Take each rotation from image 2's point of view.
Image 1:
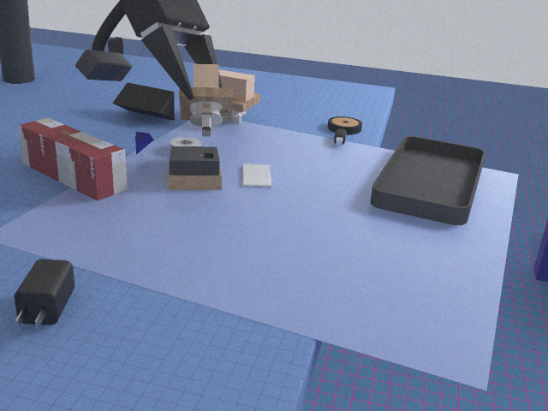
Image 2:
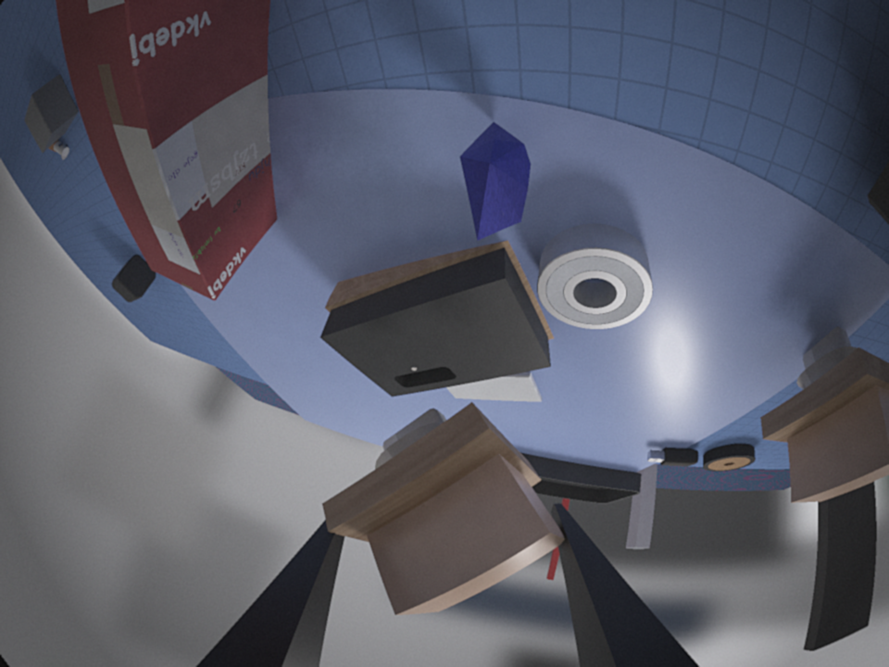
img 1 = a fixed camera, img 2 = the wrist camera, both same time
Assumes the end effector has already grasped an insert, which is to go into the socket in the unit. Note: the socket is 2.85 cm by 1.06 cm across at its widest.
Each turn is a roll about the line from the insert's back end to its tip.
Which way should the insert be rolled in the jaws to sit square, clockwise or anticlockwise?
Clockwise
